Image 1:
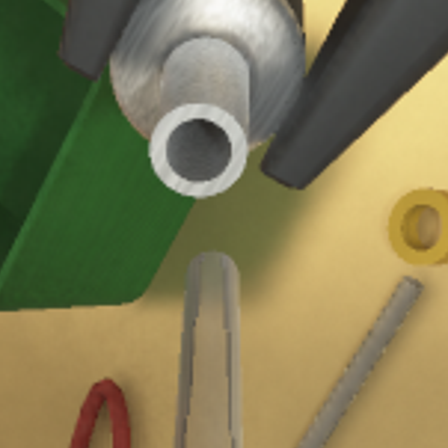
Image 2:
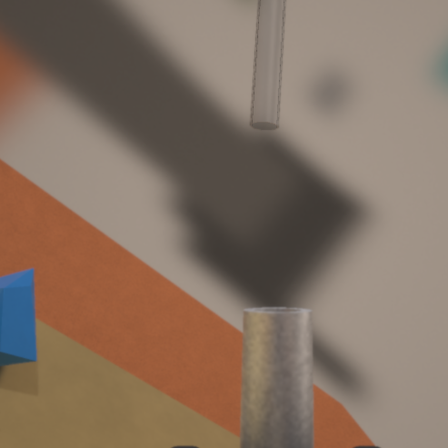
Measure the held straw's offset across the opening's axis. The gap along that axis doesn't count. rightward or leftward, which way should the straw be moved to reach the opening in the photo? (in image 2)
rightward
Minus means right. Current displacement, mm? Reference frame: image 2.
3.4 mm
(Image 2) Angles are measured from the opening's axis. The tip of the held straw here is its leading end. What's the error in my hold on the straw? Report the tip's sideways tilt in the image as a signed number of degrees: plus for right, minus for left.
-3°
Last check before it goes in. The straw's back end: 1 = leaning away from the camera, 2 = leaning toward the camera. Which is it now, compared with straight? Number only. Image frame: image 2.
2
